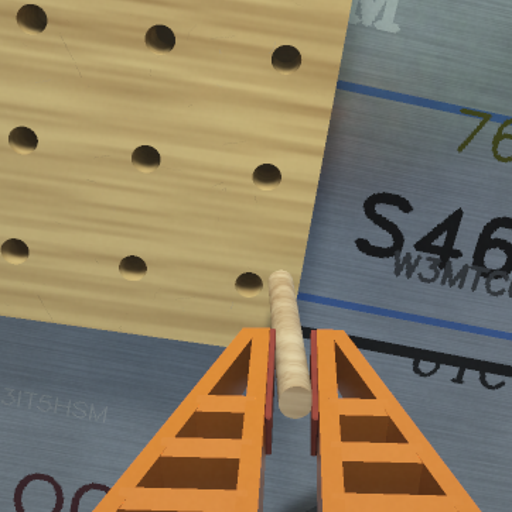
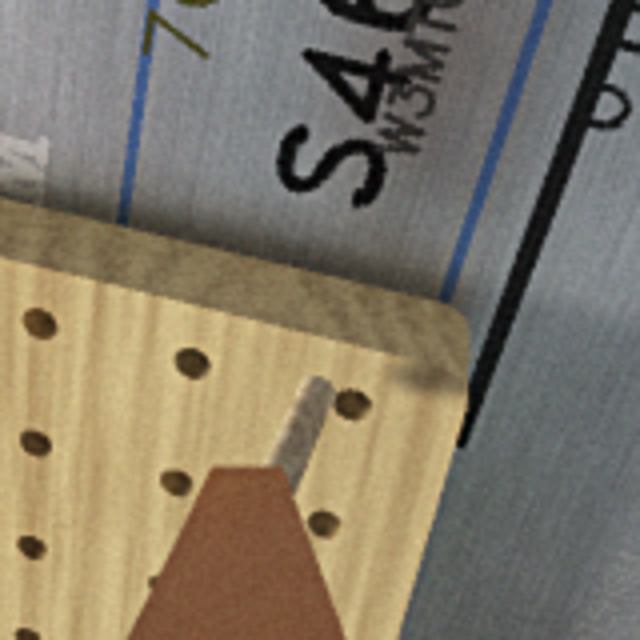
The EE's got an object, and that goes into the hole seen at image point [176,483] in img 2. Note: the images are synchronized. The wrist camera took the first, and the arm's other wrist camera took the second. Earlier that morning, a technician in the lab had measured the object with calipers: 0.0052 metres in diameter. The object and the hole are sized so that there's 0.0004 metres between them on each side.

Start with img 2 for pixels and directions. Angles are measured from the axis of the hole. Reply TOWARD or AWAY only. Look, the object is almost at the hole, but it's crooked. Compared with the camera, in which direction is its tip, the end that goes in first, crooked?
AWAY

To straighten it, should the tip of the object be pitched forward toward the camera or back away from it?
The tip should be pitched forward toward the camera.

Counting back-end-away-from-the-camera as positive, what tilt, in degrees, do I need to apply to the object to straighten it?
2 degrees

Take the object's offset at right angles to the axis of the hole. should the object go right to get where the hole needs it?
no

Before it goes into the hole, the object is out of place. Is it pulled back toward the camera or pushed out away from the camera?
Pulled back

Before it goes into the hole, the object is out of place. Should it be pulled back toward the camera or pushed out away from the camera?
Pushed out

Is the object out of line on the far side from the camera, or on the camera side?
On the camera side, 33.5 mm.

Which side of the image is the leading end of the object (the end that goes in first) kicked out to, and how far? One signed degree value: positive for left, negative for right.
-6°

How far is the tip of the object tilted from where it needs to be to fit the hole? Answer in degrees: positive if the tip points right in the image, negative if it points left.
+6°

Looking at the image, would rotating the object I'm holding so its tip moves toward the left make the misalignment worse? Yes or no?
No
